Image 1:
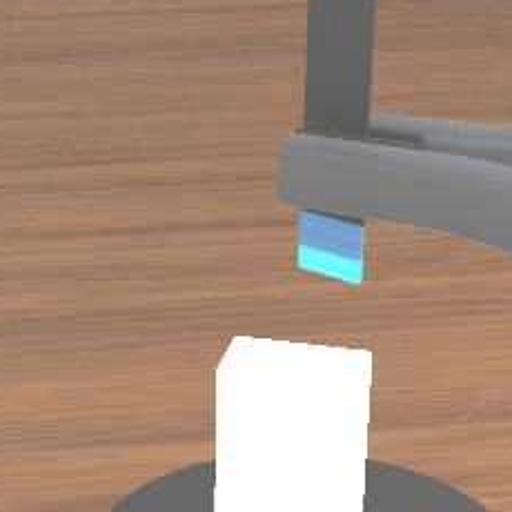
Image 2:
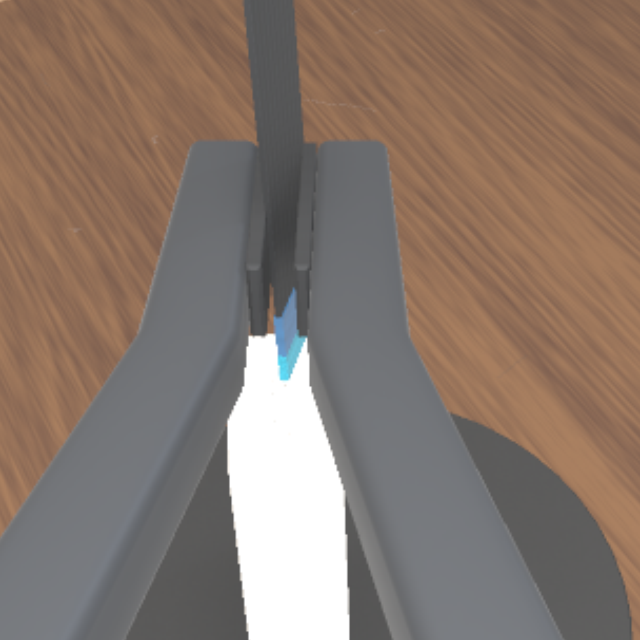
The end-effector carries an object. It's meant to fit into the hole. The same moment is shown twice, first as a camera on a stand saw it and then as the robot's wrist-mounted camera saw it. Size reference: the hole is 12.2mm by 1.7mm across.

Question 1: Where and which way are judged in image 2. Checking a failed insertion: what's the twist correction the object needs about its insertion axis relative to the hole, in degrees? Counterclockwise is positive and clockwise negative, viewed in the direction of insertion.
21°

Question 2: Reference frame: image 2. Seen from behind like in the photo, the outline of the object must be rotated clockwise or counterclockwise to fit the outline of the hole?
counterclockwise

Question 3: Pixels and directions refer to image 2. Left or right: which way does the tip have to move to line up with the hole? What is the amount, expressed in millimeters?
2.8 mm left

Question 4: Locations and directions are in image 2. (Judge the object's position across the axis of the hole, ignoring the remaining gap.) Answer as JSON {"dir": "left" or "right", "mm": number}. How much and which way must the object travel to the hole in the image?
{"dir": "left", "mm": 2.8}

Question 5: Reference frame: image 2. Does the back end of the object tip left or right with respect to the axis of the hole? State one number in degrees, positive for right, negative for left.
-1

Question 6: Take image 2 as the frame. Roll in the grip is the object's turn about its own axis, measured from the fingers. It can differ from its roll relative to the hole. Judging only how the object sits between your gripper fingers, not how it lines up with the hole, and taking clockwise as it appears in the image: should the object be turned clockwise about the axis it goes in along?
No

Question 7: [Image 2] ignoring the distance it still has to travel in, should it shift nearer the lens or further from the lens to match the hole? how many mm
further from the lens, 4.7 mm

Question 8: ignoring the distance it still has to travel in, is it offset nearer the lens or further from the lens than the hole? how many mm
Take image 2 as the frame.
nearer the lens, 4.7 mm
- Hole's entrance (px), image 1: (295, 359)
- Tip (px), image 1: (329, 274)
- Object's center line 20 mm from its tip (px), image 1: (334, 158)
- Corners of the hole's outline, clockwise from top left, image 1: (260, 353), (332, 362), (330, 366), (258, 357)
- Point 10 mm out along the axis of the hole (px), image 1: (297, 305)
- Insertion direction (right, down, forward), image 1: [0.00, 0.86, 0.51]
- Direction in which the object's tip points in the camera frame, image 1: [0.00, 0.85, 0.52]
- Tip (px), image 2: (299, 344)
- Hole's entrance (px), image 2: (280, 402)
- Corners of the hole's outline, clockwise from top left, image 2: (270, 366), (284, 365), (290, 439), (276, 441)
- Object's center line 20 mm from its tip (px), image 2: (288, 212)
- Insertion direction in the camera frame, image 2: [0.01, 0.77, 0.64]
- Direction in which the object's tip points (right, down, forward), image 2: [0.02, 0.77, 0.64]
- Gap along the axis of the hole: 14.9 mm
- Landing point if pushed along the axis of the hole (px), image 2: (305, 429)
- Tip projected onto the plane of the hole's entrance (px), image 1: (325, 356)
